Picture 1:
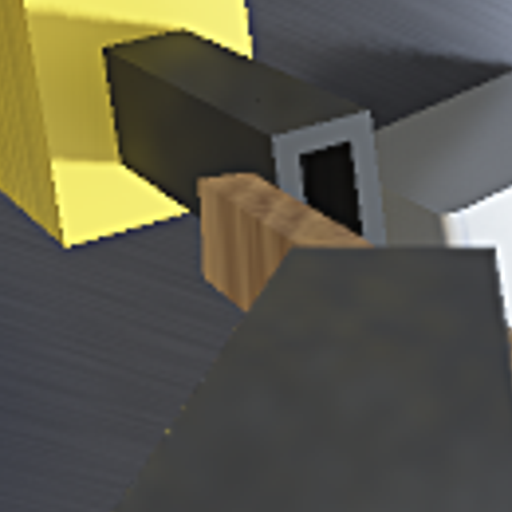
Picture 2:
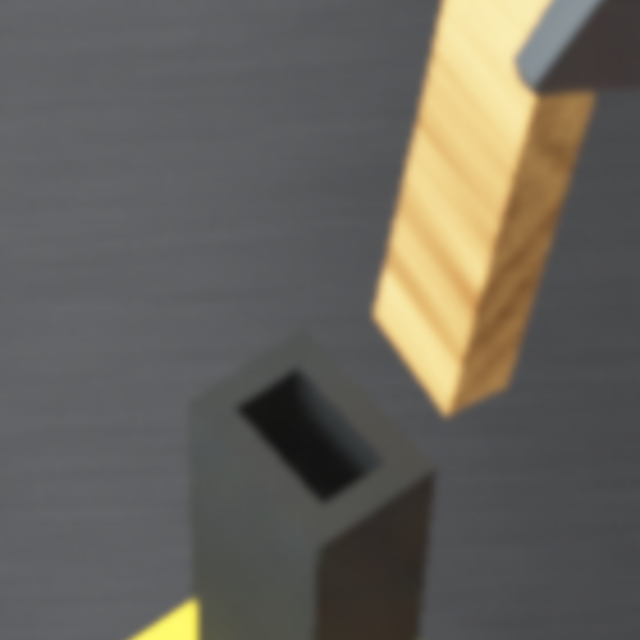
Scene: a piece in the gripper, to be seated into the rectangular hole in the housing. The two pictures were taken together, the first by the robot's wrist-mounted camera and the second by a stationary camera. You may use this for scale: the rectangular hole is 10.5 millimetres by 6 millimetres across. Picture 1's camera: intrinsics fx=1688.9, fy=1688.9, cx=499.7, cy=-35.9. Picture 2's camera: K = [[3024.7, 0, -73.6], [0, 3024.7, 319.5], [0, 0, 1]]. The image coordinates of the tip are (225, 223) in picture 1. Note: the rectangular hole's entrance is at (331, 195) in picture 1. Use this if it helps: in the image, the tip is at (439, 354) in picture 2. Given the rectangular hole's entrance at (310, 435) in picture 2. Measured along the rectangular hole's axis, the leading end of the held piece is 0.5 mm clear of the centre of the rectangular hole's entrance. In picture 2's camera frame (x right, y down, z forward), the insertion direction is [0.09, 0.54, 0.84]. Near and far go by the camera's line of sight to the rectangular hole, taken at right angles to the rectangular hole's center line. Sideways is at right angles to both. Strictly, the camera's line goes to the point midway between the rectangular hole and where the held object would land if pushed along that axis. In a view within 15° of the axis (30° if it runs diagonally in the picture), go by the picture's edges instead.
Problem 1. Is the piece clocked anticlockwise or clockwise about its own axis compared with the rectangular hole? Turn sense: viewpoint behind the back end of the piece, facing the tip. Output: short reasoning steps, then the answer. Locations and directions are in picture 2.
Across its tip, its midline runs from (407, 311) to (471, 398)
Matched to the rectangular hole, that would run from (402, 313) to (477, 395)
So it's rolled about 7° clockwise
=> clockwise

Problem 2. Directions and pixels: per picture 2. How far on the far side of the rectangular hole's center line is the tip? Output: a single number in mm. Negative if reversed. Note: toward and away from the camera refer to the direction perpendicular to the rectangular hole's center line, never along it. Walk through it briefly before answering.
Picture 2: tip at (439, 354), rectangular hole at (310, 435)
Picture 1: tip at (225, 223), rectangular hole at (331, 195)
Let g be the gap along the axis, d the offset away from picture 2's camera, and s the offset to the right in picture 2
s ≈ 9.2 mm
In picture 2 it looks 6.4 mm out along the axis: 0.51 g + 0.86 d - 0.03 s = 6.4
In picture 1 it looks 7.4 mm across the axis (down is positive): 1.0 d - 0.02 s = 7.4
Solving: g = 0.3 mm, d = 7.6 mm
=> +7.6

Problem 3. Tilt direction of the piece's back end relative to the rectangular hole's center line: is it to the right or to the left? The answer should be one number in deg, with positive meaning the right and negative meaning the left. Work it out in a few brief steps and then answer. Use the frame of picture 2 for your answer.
Tip at (439, 354)
30 mm back along its center line: (501, 117)
If it were straight, that would be at (462, 115)
The difference has a component of 38.8 px to the right
At about 15.21 px/mm, that's 38.8 / 15.21 = 2.6 mm
Its back end leans asin(2.6 / 30) = 5° that way, so its tip points to the left
=> +5

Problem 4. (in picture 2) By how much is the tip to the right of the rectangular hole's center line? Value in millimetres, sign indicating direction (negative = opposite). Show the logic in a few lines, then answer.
Tip at (439, 354), rectangular hole at (310, 435)
Gap along the axis ≈ 0.5 mm
Pushed straight in, it lands at (439, 358)
Its miss has a component of 123.7 px to the right
Scale that way ≈ 13.52 px/mm
Offset = 123.7 / 13.52 = 9.1 mm
=> +9.1
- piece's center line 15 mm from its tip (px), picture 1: (277, 260)
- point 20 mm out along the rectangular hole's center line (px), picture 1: (425, 248)
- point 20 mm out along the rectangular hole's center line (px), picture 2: (314, 287)
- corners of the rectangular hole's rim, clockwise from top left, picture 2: (234, 408), (297, 366), (386, 462), (322, 505)
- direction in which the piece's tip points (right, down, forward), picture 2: [0.01, 0.54, 0.84]
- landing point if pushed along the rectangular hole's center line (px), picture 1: (223, 222)

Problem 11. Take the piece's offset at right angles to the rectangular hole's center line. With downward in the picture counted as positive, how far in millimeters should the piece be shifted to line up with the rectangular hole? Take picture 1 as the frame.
-7.8 mm

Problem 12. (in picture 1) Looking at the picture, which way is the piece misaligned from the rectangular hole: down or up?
Down
